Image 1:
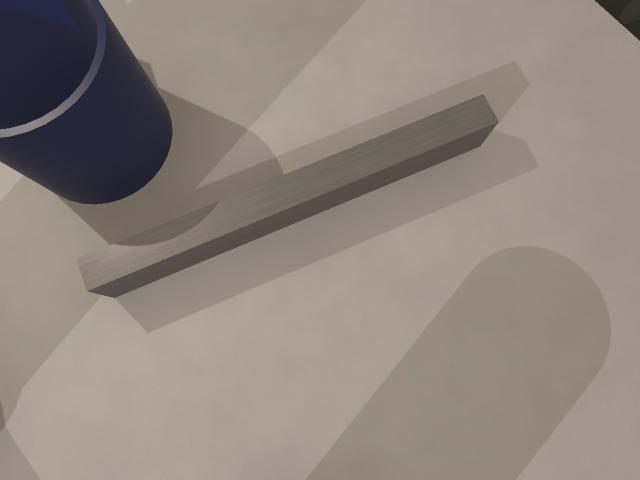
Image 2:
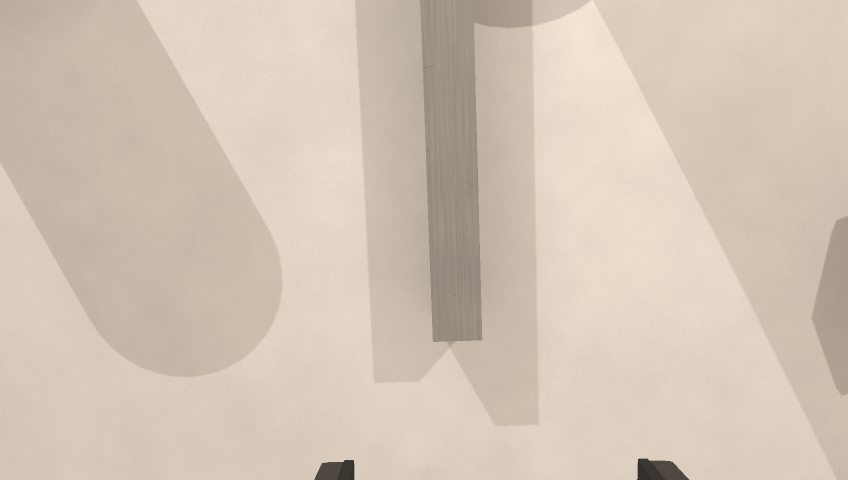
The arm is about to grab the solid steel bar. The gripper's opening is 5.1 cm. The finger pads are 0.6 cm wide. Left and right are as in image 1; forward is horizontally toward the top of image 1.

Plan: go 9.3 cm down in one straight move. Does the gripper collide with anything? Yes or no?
No
